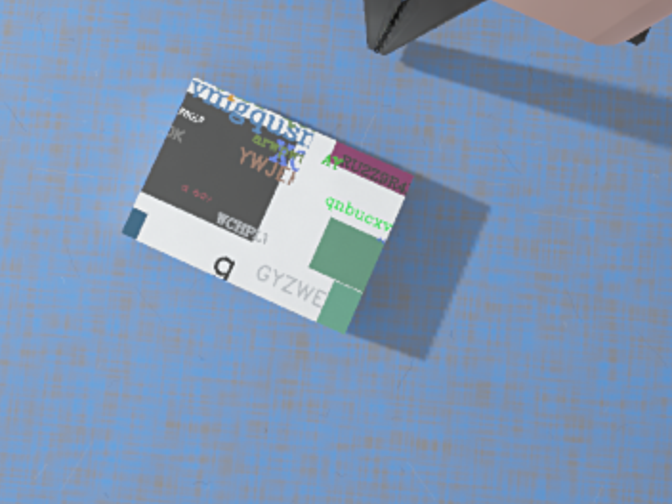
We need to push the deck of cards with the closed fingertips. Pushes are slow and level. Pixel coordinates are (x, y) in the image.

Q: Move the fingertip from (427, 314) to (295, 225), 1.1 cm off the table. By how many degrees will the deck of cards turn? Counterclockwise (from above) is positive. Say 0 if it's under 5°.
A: 0
